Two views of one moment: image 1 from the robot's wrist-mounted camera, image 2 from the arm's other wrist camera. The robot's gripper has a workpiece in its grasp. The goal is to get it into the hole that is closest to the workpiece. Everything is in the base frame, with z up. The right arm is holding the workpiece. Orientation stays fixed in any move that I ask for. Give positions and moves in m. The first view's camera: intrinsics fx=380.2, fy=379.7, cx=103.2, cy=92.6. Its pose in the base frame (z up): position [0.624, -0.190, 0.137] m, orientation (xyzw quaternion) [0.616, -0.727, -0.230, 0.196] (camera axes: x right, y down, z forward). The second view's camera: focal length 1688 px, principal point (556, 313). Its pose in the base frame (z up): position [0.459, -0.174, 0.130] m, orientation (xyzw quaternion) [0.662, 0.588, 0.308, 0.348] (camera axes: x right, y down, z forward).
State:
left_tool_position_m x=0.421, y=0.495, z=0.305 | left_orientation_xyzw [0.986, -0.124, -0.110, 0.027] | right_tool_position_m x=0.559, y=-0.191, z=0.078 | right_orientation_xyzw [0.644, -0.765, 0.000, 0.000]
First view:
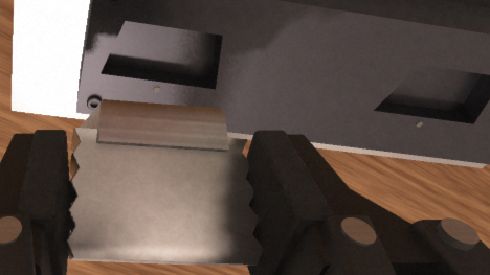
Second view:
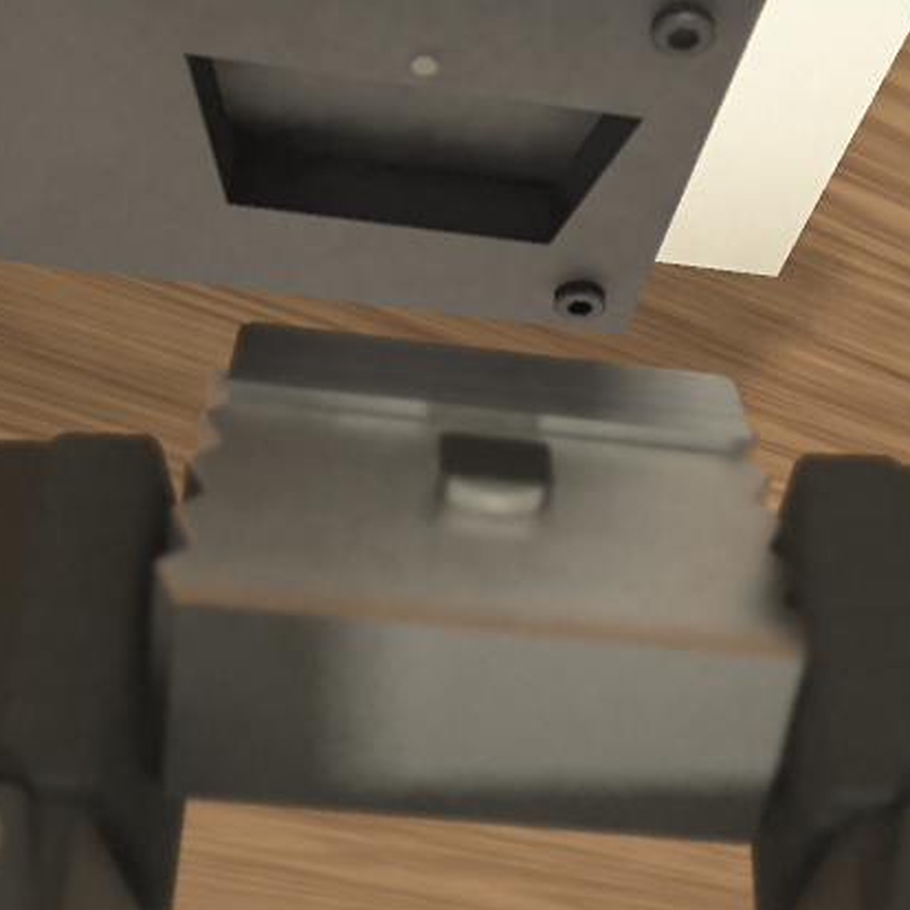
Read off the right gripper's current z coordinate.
0.078
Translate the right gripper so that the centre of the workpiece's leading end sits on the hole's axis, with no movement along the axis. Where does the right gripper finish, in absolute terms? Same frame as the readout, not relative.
x=0.559, y=-0.198, z=0.078
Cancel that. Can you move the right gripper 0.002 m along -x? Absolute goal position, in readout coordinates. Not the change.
x=0.557, y=-0.191, z=0.078
